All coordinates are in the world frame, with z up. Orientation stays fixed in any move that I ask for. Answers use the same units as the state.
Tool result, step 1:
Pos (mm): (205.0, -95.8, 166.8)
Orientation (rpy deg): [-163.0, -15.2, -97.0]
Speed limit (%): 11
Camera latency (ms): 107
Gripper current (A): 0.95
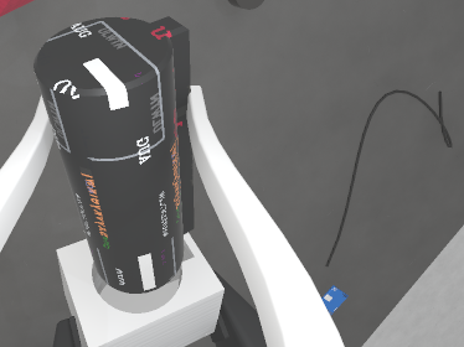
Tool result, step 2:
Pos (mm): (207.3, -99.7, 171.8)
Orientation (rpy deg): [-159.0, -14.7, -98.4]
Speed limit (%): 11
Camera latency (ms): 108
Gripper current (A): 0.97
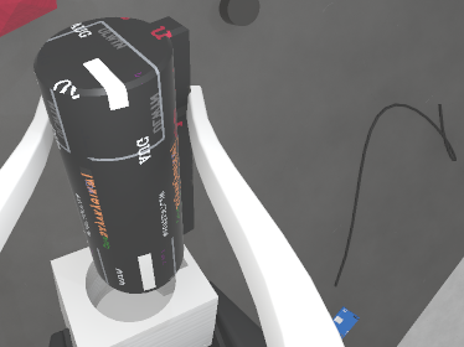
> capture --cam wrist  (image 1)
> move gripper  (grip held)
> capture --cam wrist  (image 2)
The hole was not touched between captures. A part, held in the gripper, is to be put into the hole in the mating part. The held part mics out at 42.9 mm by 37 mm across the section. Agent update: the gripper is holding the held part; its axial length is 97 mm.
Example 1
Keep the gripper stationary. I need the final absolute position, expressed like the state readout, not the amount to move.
(207.3, -99.7, 171.8)
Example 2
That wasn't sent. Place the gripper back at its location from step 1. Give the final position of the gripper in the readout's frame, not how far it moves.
(205.0, -95.8, 166.8)
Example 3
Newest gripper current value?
0.97 A
